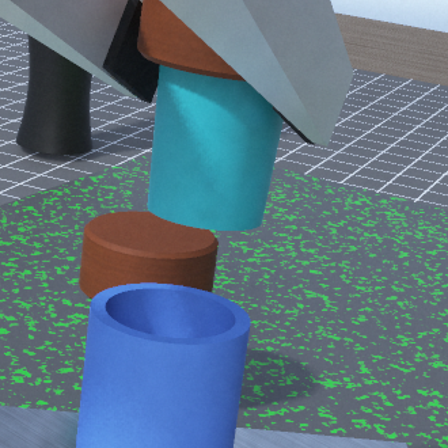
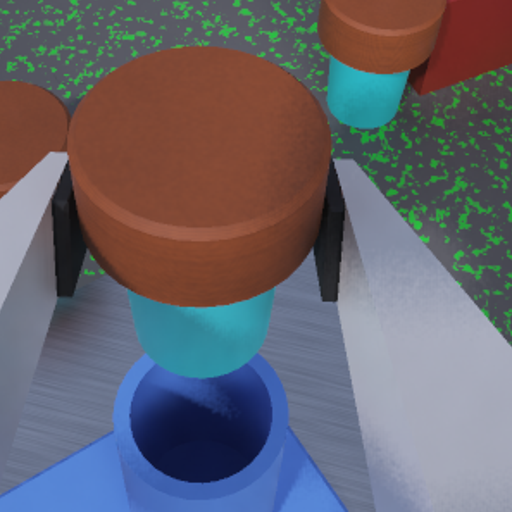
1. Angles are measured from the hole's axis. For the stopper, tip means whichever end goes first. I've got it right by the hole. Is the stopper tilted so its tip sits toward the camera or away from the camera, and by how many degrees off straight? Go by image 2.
Tip toward the camera, 3.0°
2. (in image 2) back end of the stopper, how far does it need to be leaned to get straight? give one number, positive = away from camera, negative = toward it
-3.0°
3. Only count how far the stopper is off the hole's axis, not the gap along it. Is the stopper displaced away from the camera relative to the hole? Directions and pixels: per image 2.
Yes
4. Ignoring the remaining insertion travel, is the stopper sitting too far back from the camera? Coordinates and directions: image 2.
Yes.
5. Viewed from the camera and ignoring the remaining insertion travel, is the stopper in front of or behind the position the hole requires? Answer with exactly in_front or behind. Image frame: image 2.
behind
